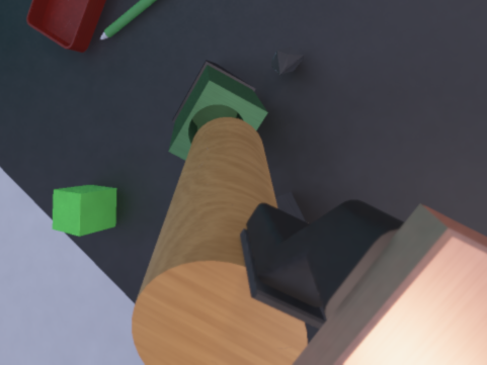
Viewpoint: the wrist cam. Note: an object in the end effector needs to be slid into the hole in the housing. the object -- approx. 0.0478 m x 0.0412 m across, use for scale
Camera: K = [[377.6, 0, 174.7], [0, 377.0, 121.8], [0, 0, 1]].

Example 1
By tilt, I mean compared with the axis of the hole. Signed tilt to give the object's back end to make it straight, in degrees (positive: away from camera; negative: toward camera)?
+2.8°
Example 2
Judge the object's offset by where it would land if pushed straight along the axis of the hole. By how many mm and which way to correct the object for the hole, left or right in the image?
4.2 mm left
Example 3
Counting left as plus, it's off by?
-4.2 mm
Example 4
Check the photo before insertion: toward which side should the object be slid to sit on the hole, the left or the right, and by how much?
The left, 4.2 mm
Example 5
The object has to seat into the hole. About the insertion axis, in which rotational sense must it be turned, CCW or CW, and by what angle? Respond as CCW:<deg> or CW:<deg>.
CW:1.9
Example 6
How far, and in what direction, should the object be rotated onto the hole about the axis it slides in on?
1.9 degrees clockwise
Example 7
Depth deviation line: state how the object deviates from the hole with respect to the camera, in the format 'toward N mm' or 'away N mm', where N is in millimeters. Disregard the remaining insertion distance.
toward 5.6 mm
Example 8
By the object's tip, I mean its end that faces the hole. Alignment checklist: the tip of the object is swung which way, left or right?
right
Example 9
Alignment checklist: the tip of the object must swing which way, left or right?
left
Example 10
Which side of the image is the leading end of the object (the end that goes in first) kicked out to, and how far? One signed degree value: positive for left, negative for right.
-4.7°
